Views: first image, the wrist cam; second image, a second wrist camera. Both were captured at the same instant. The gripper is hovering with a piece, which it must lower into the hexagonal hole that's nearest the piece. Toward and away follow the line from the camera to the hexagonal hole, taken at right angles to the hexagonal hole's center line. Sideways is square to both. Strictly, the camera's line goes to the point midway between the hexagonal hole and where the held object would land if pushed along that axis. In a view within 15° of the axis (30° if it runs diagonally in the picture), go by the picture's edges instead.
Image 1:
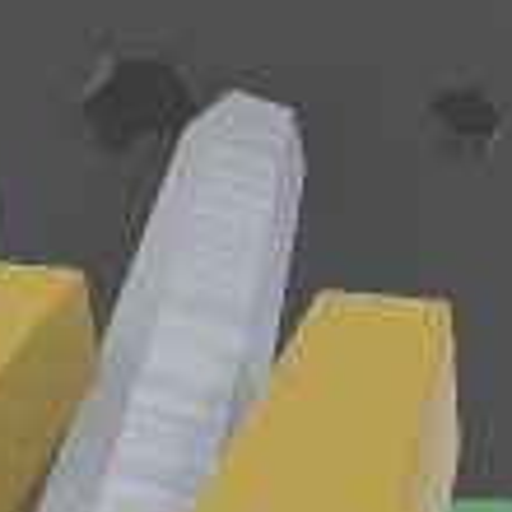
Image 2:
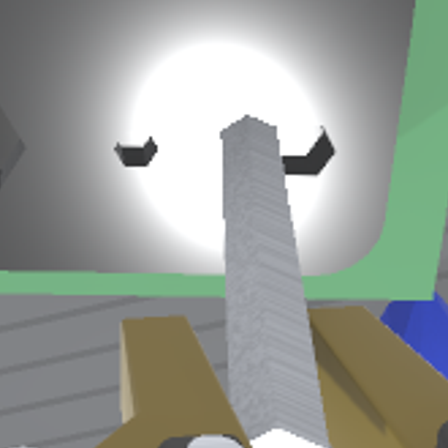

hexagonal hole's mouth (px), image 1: (139, 111)
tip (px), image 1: (246, 146)
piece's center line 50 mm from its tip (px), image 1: (158, 467)
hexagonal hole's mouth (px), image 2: (303, 151)
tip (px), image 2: (249, 142)
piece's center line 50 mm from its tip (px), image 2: (271, 361)
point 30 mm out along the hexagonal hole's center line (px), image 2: (366, 264)
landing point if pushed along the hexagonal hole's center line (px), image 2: (247, 138)
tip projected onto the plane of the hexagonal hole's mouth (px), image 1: (250, 140)
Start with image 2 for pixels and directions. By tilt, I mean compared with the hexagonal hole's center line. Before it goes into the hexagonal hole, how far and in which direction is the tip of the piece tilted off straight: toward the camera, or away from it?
5° away from the camera
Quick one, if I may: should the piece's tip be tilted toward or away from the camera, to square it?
Toward
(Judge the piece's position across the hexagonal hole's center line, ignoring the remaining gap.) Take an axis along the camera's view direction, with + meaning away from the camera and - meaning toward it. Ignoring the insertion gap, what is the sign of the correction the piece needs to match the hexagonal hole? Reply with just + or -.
+
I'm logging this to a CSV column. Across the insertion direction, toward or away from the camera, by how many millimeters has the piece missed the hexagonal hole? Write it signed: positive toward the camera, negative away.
6
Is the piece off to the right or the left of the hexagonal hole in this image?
The left
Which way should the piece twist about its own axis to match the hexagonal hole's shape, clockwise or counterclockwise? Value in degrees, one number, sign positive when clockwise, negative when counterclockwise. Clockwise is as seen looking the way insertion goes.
-20
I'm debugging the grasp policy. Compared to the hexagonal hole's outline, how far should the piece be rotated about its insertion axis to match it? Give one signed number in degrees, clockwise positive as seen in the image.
-20°
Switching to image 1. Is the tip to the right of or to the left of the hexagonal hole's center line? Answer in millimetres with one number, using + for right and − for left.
8
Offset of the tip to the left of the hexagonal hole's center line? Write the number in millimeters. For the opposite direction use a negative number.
-8
